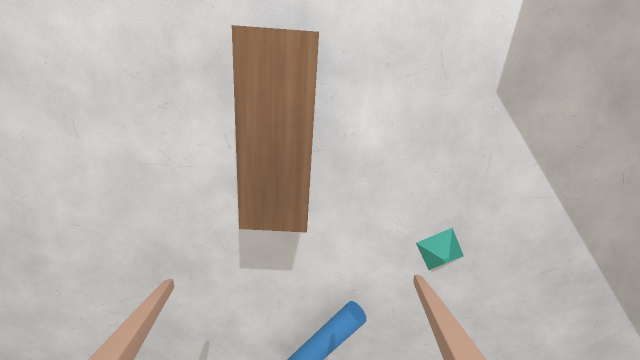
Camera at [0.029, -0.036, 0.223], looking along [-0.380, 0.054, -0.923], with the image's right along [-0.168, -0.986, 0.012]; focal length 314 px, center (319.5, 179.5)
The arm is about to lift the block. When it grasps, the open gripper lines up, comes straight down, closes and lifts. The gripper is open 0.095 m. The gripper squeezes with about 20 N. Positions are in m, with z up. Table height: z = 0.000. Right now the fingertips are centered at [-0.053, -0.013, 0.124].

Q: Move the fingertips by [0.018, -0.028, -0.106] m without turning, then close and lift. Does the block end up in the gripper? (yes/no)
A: no

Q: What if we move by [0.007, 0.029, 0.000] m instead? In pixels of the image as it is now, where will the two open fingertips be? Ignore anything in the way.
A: [96, 278] and [339, 274]

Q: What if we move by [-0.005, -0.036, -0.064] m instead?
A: [281, 205] and [443, 202]

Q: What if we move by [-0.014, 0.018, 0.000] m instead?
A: [143, 315] and [372, 311]
